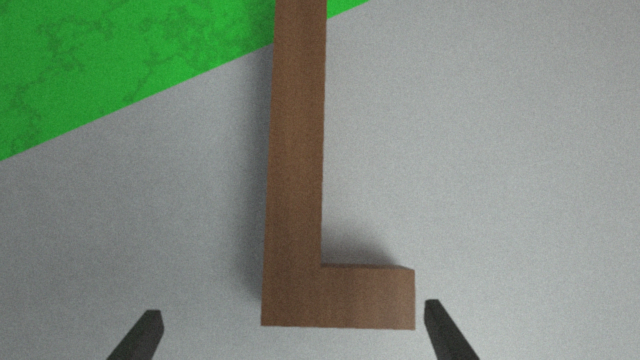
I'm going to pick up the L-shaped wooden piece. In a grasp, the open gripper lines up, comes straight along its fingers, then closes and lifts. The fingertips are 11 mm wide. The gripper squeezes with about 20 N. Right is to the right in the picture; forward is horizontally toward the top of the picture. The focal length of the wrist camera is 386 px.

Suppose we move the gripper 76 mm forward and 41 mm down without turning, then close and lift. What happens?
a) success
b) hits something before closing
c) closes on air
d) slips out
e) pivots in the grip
a
